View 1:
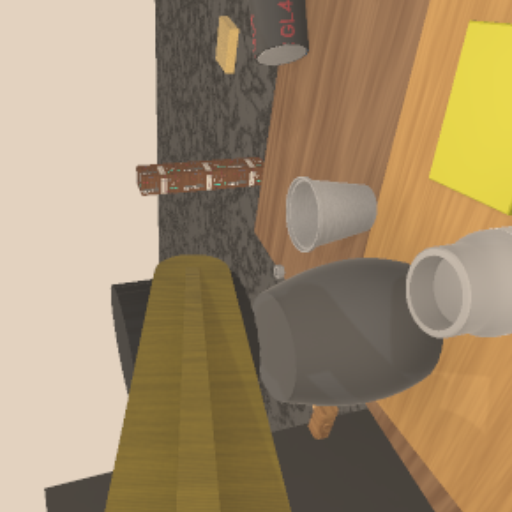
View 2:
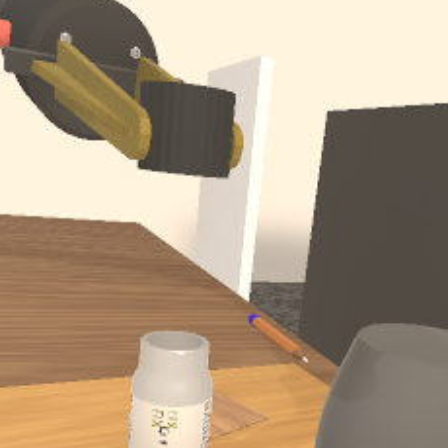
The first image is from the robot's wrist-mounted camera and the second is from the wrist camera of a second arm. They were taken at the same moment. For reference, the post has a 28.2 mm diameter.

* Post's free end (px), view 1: (434, 293)
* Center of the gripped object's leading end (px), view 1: (235, 333)
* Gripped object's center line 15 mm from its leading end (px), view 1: (180, 343)
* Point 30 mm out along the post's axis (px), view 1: (349, 308)
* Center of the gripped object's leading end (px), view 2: (183, 173)
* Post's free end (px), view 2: (175, 340)
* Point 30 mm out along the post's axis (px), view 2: (180, 268)
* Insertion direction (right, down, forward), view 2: [-0.11, 0.94, 0.31]
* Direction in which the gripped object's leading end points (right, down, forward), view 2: [-0.11, 0.94, 0.31]
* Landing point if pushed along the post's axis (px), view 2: (173, 338)
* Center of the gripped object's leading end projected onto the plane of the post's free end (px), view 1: (439, 297)
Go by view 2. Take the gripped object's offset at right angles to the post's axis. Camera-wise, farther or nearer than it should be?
Farther
